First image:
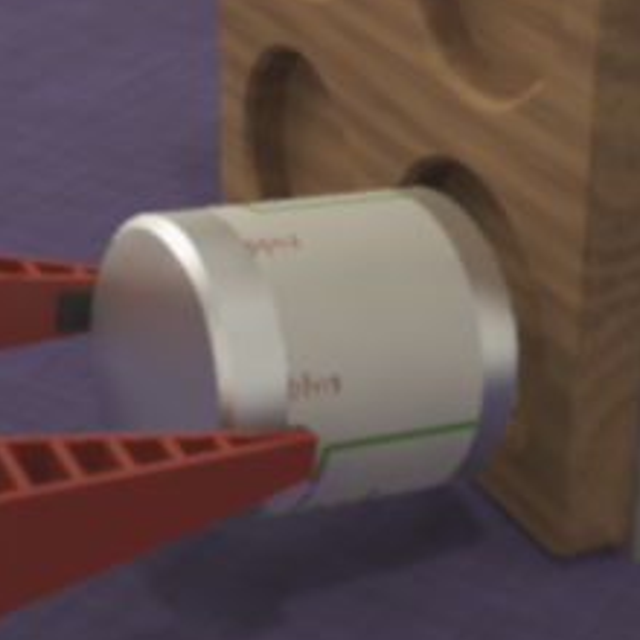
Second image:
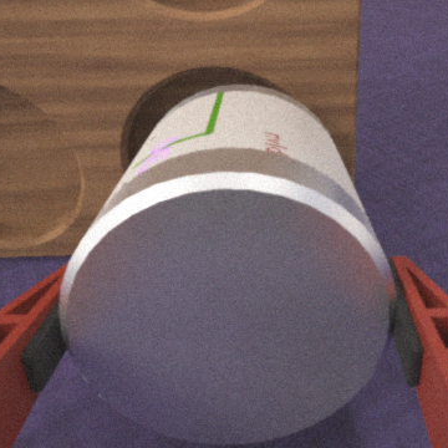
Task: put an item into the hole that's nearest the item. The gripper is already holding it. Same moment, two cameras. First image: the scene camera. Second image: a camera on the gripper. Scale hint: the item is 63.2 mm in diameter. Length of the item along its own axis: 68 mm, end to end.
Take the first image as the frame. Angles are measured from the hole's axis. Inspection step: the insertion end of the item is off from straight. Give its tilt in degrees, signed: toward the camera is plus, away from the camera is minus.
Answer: -6°
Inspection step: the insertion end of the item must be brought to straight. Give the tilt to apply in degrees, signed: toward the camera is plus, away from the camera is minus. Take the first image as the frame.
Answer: 6°
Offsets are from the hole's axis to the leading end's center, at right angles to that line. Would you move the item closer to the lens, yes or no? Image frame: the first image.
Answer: No
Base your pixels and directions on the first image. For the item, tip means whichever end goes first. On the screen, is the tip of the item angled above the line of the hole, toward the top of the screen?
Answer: No
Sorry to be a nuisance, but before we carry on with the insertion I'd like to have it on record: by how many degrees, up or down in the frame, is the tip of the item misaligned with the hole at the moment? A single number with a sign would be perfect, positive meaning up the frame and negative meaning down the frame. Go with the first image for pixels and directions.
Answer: -4°
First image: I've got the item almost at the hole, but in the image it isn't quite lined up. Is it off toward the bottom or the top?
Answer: bottom
